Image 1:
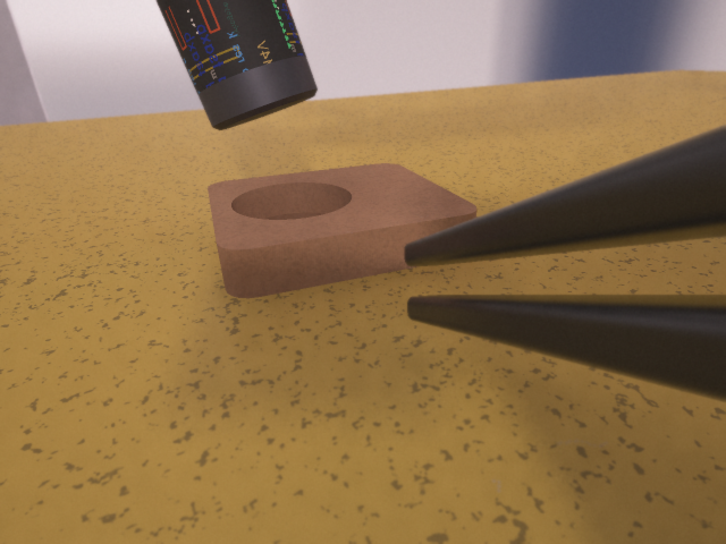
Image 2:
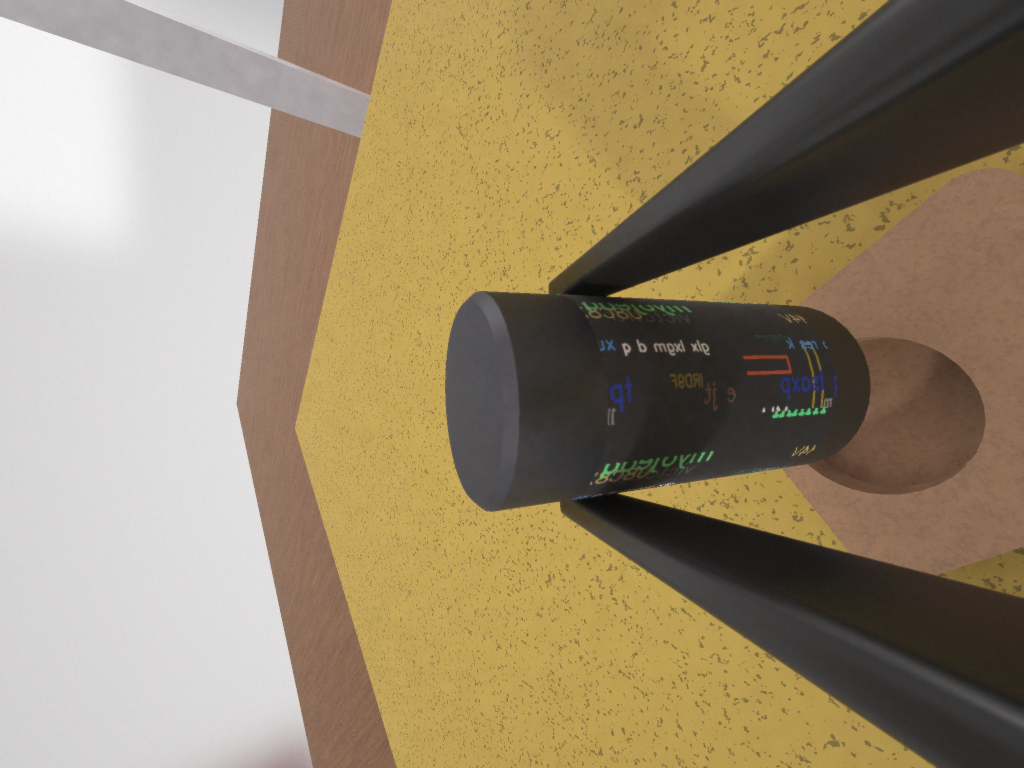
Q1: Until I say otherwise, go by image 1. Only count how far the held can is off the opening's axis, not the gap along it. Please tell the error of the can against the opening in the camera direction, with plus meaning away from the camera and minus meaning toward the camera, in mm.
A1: +16 mm
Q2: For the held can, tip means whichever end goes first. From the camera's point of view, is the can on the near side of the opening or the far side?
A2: The far side.
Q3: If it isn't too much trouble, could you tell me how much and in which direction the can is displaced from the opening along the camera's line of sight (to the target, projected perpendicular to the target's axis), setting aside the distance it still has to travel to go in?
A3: 16 mm away from the camera
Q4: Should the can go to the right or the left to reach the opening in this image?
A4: The right
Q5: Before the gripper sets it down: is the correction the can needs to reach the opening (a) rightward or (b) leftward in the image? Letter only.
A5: a
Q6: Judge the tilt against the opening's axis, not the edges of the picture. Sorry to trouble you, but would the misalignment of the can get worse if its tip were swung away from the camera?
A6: No
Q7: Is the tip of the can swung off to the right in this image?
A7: Yes.
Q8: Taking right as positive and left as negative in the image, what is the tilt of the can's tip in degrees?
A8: 16°
